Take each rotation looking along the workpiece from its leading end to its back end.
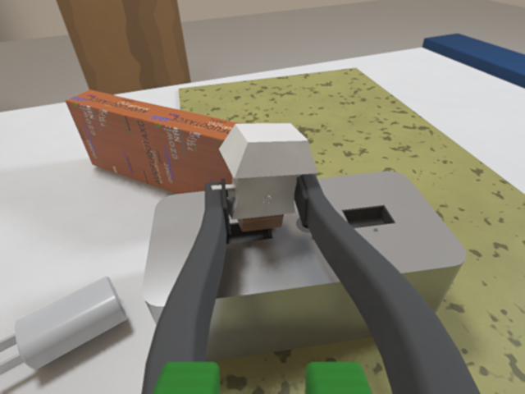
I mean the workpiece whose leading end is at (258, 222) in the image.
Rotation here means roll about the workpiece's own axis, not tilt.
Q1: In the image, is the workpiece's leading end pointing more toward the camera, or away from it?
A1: Away
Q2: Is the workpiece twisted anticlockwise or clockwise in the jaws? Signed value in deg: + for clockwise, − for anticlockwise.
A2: 11
